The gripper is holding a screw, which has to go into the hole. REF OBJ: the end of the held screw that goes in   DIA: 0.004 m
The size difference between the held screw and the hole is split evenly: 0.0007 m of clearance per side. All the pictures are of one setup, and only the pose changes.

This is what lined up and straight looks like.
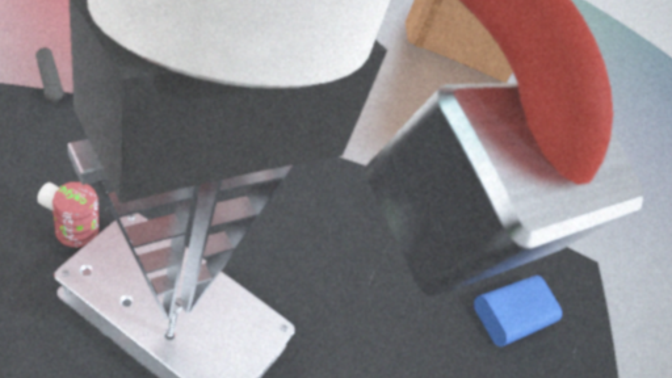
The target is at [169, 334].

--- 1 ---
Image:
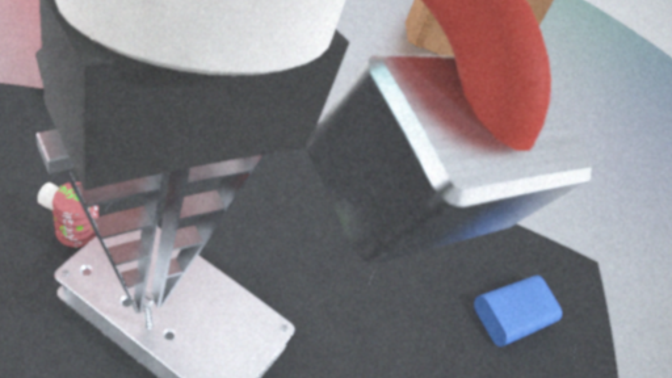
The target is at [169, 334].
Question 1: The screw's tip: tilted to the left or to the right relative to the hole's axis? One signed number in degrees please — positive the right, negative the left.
5
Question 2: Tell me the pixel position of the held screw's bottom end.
[149, 326]
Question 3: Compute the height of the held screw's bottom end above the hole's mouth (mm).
0.3 mm

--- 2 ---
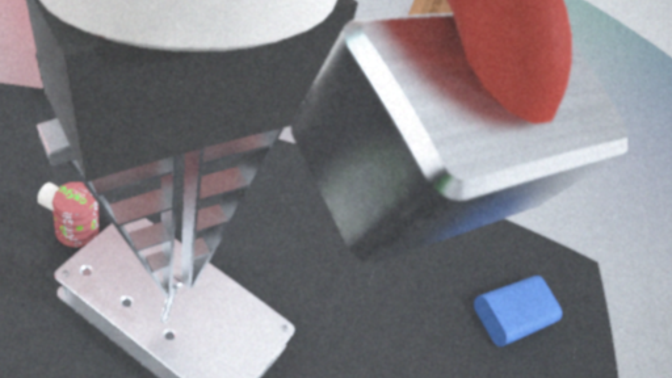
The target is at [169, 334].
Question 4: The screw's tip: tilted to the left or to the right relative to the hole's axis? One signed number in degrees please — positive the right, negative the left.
-5
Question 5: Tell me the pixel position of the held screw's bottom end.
[163, 320]
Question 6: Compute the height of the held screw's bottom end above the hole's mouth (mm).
12.6 mm

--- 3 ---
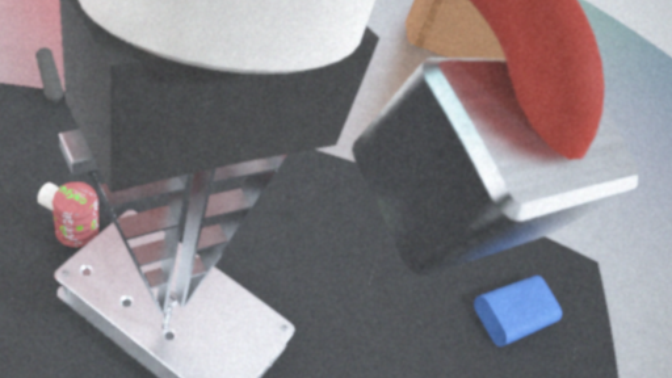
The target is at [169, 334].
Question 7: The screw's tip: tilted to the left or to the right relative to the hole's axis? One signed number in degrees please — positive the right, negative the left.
0
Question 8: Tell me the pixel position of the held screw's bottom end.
[165, 328]
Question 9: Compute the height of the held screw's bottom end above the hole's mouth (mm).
4.3 mm

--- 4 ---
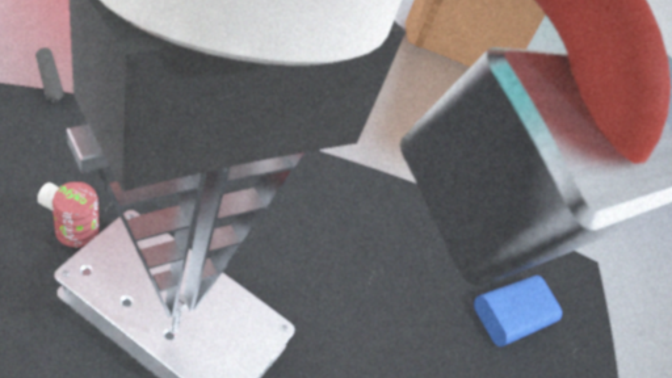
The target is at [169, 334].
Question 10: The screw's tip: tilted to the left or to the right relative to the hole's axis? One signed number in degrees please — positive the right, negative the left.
1
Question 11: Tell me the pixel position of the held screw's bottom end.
[174, 330]
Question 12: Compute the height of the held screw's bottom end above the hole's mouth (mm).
11.4 mm

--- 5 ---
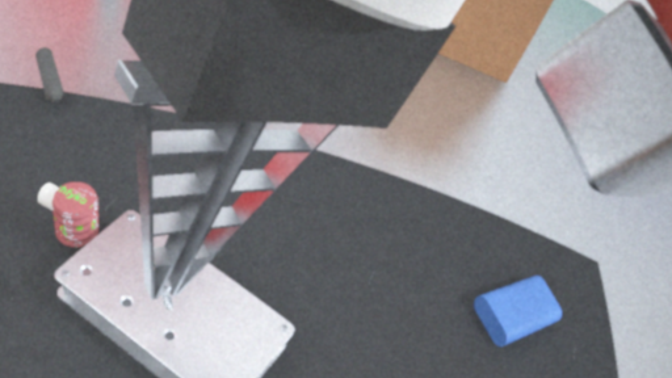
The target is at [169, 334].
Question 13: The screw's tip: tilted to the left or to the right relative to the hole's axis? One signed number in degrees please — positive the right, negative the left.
9
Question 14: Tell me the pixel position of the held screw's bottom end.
[169, 306]
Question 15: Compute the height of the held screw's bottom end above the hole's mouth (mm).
23.7 mm

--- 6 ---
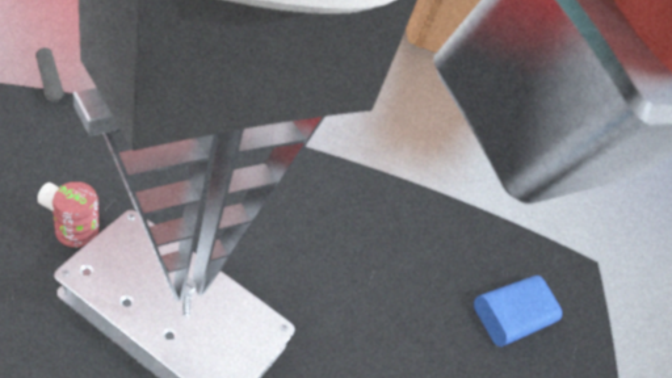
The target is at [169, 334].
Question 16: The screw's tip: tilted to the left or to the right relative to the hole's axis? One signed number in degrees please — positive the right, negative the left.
5
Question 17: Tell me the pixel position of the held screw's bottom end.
[186, 313]
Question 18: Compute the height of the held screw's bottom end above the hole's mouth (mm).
22.3 mm

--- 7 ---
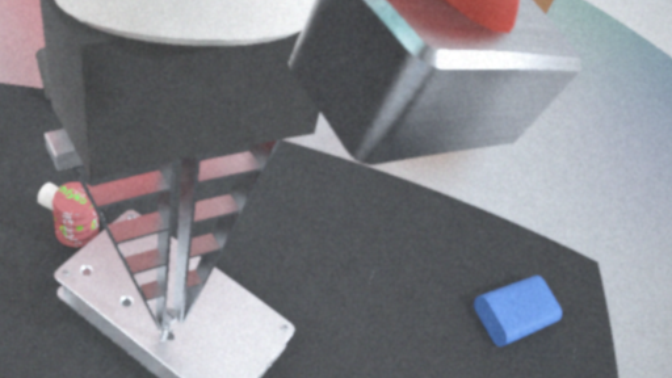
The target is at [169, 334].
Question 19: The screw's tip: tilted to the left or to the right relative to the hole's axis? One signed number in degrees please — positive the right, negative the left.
-3
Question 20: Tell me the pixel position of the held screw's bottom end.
[162, 338]
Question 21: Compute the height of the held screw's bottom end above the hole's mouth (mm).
0.8 mm
